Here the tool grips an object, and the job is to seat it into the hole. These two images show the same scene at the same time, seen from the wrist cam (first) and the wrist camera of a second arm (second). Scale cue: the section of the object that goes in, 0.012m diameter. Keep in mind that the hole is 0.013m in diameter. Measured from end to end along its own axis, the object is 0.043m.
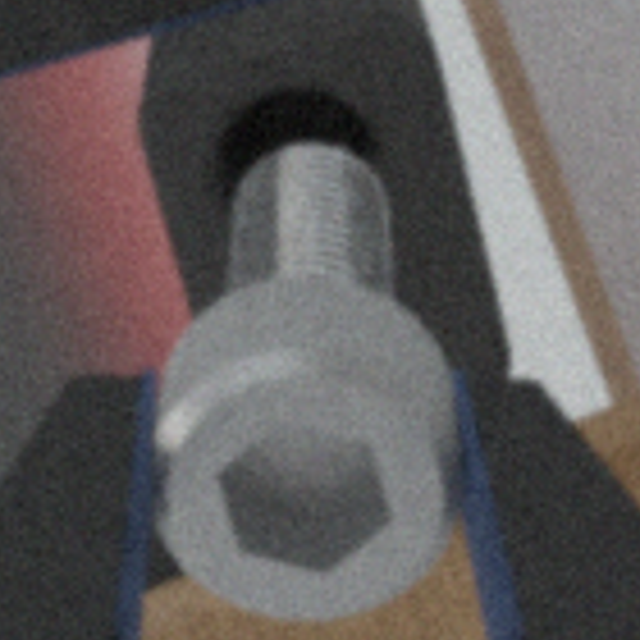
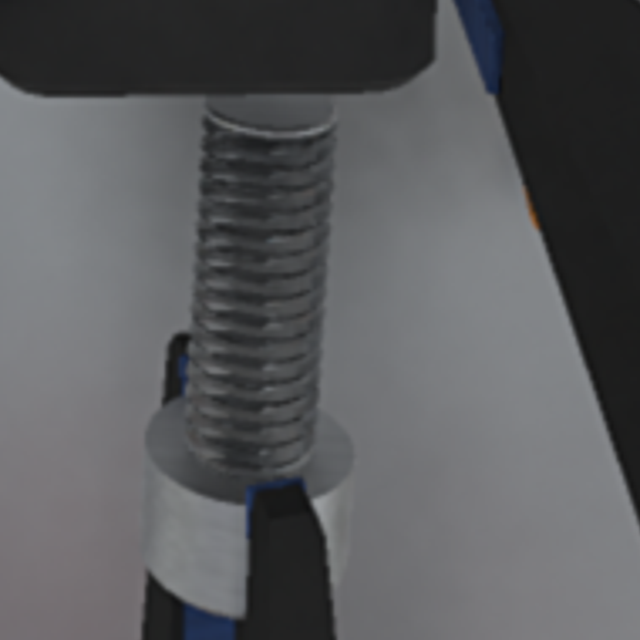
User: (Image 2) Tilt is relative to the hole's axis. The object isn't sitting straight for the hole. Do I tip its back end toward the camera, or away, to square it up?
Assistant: Away
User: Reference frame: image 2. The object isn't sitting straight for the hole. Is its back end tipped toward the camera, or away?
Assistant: Toward
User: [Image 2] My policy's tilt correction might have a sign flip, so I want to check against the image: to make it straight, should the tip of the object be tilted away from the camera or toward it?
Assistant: The tip should be tilted toward the camera.
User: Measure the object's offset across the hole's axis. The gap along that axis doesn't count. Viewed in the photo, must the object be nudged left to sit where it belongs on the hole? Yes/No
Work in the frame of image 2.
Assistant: No
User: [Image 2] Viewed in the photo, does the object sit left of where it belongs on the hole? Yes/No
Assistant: Yes
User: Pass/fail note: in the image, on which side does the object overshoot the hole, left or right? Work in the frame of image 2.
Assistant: Left
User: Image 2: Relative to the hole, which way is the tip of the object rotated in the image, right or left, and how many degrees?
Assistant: Right, 4 degrees
